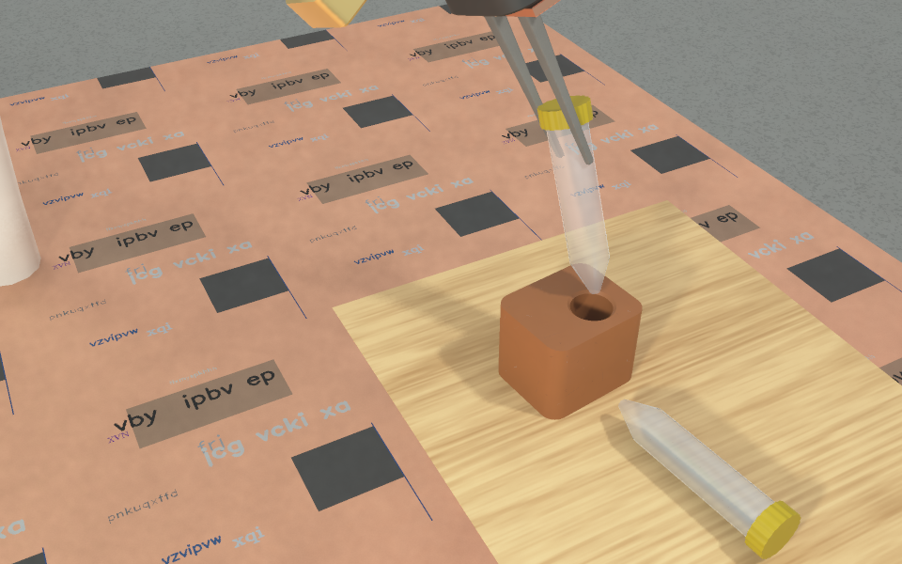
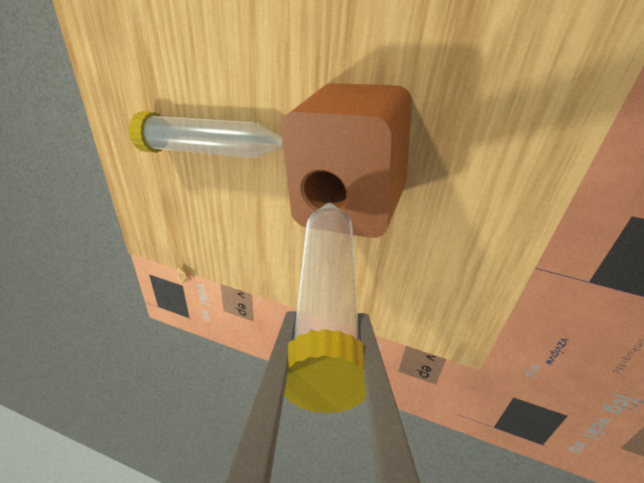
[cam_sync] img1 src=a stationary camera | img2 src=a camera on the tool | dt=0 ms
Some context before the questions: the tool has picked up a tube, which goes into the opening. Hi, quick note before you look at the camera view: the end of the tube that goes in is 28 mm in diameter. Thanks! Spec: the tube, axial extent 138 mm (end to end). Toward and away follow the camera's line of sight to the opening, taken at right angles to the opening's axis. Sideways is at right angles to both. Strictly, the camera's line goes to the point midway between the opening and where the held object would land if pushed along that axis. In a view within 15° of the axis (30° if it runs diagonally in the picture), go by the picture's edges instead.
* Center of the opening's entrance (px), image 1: (591, 304)
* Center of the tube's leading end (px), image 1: (595, 291)
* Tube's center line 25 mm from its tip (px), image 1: (589, 259)
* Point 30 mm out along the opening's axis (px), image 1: (595, 271)
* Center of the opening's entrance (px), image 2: (323, 193)
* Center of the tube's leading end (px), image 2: (329, 207)
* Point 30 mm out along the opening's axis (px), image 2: (307, 216)
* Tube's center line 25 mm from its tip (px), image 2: (329, 227)
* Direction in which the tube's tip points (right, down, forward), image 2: [0.03, -0.56, 0.83]
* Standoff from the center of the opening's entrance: 5 mm
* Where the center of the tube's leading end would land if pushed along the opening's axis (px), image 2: (332, 204)
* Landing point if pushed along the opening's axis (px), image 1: (594, 297)
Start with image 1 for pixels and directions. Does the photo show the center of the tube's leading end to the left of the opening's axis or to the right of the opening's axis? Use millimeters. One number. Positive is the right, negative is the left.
1
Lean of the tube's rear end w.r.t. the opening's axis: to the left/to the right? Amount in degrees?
14 deg left
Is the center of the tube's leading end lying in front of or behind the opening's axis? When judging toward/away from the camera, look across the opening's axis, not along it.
Behind
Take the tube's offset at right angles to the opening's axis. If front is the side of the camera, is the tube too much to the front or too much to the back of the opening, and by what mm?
Too much to the back, 9 mm.
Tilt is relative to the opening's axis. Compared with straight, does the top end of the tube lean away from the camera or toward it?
away
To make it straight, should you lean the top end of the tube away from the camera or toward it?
toward
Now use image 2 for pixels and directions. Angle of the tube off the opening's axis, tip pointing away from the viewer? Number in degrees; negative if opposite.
12
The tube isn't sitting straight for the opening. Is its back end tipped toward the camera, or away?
Toward
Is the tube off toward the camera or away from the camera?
away from the camera
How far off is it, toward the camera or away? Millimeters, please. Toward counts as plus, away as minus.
-3 mm
